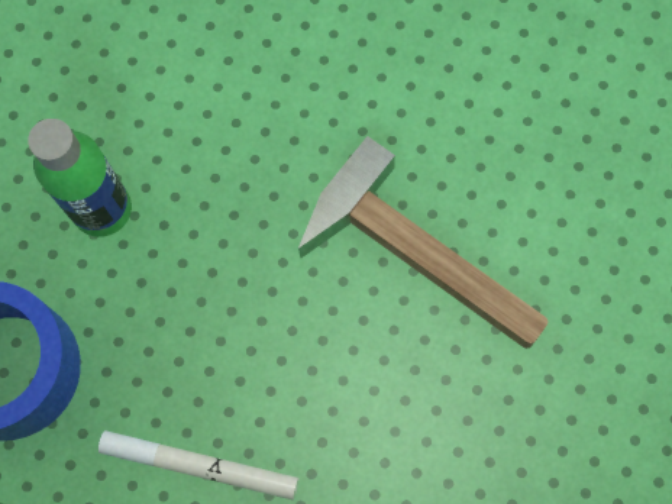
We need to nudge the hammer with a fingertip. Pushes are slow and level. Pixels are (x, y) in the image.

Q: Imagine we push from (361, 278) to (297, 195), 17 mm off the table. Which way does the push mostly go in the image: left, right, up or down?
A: up

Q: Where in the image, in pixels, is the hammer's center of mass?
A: (358, 200)

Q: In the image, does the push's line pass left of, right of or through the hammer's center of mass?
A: Left of it

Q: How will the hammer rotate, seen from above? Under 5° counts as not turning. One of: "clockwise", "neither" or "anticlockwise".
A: clockwise
